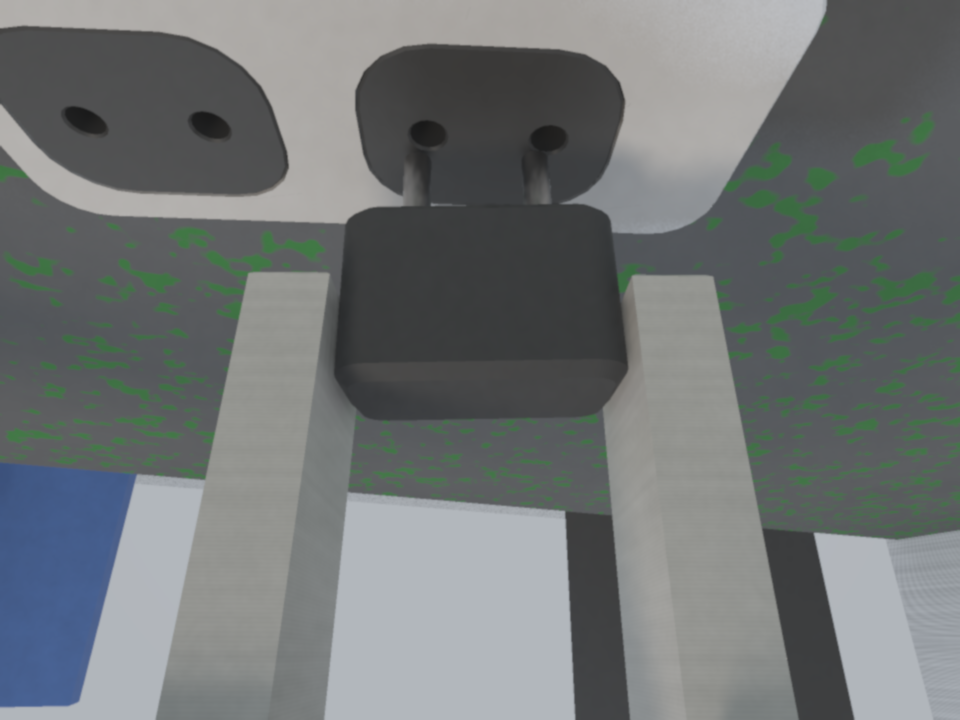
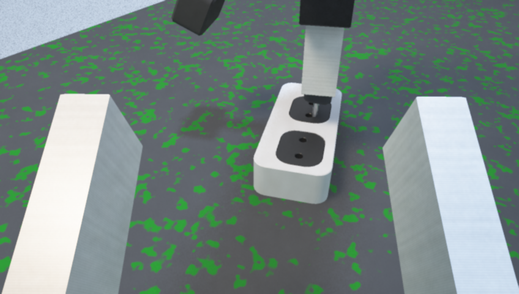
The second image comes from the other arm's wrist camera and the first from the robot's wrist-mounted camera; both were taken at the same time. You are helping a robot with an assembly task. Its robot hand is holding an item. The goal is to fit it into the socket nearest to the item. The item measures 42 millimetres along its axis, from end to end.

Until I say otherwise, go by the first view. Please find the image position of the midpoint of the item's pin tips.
(476, 158)
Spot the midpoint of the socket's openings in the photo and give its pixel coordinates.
(488, 138)
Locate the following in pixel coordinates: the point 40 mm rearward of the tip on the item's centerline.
(481, 390)
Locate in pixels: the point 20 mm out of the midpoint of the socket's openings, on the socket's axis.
(487, 242)
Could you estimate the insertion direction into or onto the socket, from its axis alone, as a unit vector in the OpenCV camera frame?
[0.01, -0.91, 0.42]
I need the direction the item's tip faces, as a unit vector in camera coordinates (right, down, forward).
[-0.02, -0.93, 0.37]
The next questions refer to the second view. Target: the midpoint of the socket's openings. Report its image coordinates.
(310, 109)
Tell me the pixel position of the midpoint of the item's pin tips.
(315, 110)
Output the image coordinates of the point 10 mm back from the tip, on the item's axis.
(317, 99)
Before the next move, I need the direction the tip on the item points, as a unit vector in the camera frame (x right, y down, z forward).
[-0.07, 0.80, 0.59]
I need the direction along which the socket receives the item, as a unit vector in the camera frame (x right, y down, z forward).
[-0.01, 0.79, 0.61]
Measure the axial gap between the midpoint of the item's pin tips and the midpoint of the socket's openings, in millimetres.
0.5 mm
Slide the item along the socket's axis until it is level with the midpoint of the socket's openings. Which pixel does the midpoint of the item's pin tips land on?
(315, 110)
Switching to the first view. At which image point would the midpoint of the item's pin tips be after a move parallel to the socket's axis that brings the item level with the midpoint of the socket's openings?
(476, 155)
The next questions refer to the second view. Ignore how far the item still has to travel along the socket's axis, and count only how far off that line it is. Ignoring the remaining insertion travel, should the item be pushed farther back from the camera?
Yes.
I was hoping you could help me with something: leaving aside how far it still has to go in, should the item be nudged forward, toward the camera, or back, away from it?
back
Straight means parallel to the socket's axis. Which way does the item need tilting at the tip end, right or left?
Right
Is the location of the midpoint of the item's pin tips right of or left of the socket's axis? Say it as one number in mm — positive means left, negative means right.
-3.7
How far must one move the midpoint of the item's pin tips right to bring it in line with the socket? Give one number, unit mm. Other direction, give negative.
-3.7
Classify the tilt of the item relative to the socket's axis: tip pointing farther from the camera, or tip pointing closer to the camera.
Closer
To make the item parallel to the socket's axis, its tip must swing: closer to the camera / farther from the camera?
Farther
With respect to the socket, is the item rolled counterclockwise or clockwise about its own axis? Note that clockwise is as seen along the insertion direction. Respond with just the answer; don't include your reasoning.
Counterclockwise
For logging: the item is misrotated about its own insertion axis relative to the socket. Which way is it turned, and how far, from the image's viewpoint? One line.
counterclockwise 2 degrees
